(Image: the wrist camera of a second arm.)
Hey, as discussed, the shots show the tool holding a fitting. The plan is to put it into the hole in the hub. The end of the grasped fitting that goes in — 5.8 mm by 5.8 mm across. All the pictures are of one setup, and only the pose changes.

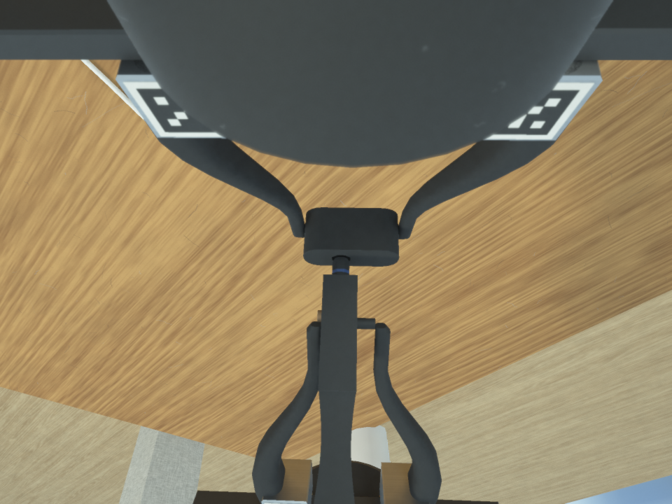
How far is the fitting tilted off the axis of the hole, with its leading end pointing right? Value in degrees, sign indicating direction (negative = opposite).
0
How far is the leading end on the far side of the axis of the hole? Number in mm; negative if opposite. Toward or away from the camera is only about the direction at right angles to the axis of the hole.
0.0
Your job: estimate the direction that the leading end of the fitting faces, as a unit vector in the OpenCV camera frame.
[0.03, -0.92, 0.40]

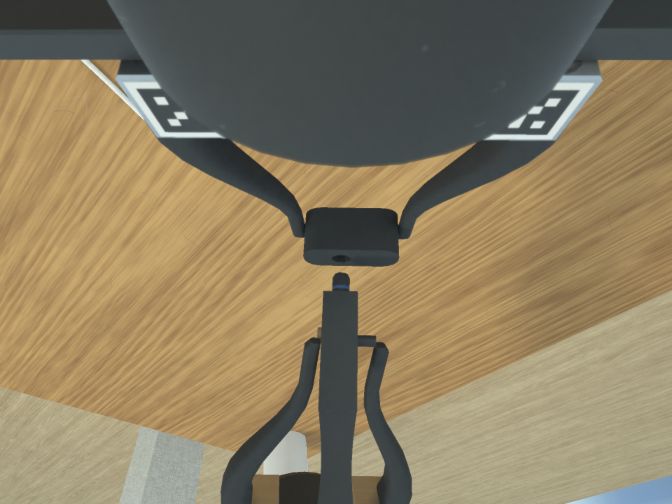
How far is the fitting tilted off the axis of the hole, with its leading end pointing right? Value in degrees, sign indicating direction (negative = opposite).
0
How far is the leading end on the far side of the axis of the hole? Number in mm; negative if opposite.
0.0
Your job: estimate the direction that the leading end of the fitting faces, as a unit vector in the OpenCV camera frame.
[0.03, -0.92, 0.40]

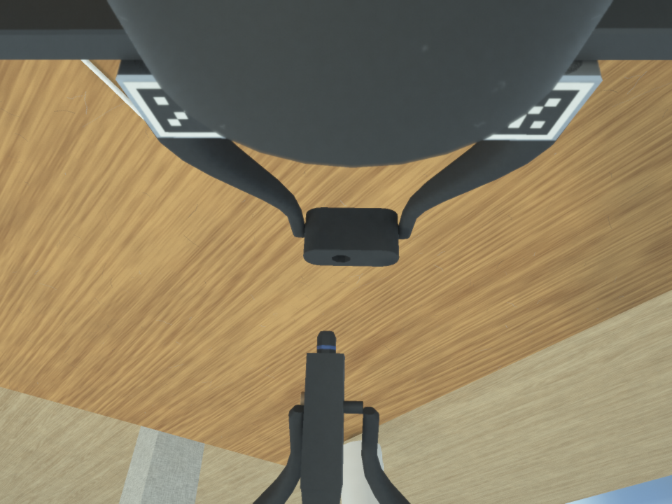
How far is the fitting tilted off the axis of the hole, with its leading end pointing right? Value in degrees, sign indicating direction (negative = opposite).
0
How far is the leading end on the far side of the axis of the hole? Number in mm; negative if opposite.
-0.8
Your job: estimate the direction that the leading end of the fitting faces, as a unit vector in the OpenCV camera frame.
[0.02, -0.93, 0.36]

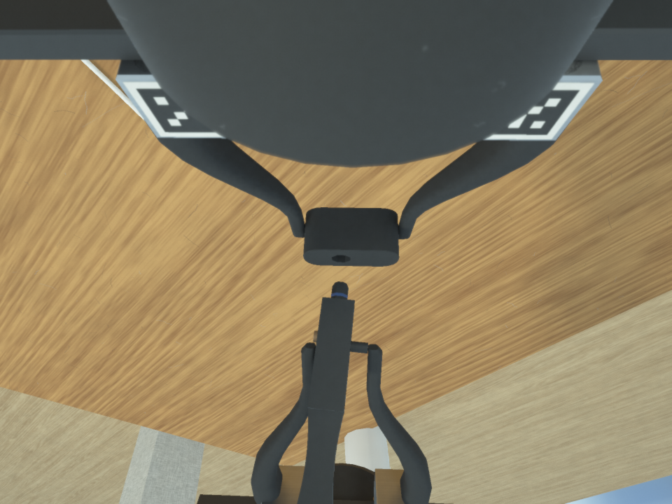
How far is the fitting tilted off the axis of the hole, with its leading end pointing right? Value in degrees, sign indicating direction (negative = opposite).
5
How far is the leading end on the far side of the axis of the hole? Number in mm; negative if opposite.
10.7
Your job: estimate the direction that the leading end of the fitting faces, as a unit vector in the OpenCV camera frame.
[0.11, -0.89, 0.44]

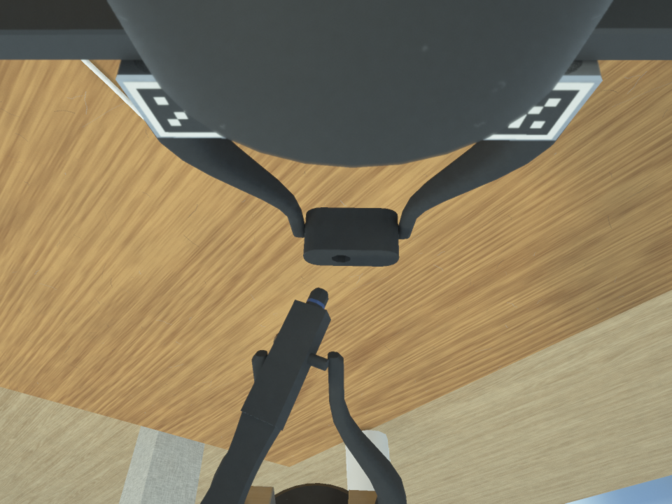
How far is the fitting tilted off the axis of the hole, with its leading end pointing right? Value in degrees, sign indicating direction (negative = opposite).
21
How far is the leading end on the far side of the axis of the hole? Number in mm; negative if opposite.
-0.3
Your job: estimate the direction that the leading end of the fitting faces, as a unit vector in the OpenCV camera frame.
[0.38, -0.82, 0.43]

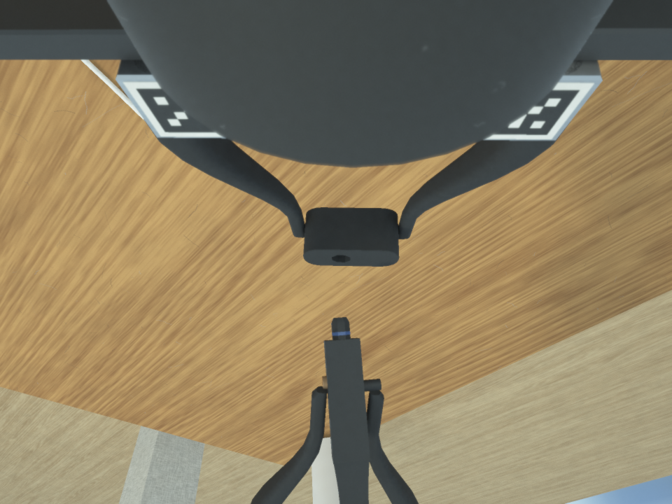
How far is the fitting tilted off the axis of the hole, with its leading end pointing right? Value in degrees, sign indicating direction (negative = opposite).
-6
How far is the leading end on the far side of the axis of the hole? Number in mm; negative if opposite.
2.2
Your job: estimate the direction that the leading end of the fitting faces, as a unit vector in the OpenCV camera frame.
[-0.08, -0.98, 0.17]

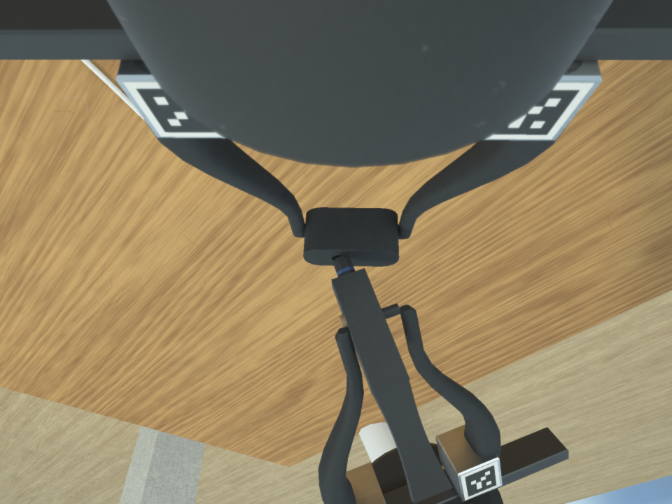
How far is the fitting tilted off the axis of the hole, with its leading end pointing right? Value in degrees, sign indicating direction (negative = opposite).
-21
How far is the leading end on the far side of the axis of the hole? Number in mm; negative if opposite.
-4.3
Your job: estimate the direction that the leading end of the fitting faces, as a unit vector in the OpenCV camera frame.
[-0.34, -0.87, 0.36]

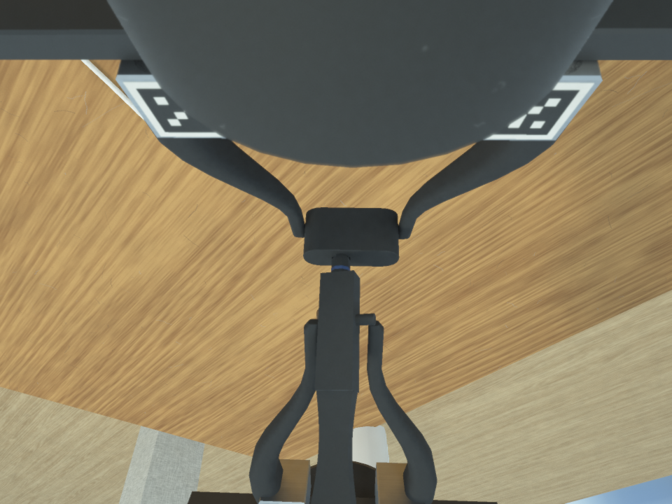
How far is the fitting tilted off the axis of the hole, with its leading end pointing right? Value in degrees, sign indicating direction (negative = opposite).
0
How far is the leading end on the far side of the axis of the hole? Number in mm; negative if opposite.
-2.9
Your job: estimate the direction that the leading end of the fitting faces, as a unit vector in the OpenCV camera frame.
[0.03, -0.92, 0.40]
